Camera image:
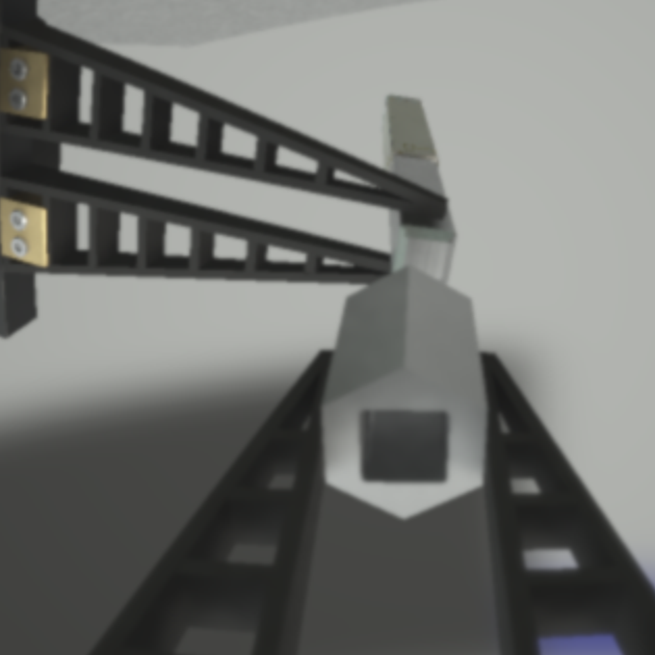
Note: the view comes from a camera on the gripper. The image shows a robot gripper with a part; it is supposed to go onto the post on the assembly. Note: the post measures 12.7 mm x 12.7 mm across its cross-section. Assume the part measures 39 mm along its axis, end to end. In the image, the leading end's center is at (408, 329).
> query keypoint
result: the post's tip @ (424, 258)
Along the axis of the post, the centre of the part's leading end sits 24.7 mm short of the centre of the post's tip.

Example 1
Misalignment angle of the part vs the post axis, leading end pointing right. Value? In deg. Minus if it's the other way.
3

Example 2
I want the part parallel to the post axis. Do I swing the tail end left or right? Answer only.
Right

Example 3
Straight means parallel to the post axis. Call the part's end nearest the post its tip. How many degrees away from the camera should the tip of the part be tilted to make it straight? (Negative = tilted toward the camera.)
-2°

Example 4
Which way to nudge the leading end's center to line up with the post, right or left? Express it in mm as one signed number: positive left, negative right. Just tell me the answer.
-5.1

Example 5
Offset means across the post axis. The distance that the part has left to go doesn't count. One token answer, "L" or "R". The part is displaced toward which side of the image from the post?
L

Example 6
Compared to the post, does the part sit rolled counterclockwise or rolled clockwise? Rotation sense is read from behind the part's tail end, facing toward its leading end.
Counterclockwise

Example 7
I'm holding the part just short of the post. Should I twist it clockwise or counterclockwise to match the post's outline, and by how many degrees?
Clockwise, 8 degrees.

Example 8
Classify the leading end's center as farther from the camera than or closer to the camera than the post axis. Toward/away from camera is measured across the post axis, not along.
Farther

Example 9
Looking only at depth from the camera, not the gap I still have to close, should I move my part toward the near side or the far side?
Toward the near side.
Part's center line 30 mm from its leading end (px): (405, 413)
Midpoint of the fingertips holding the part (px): (407, 361)
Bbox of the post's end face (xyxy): [397, 233, 452, 283]
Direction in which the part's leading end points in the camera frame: [-0.01, -0.38, 0.93]
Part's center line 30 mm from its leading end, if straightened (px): (417, 419)
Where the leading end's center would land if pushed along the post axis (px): (403, 276)
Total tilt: 4°
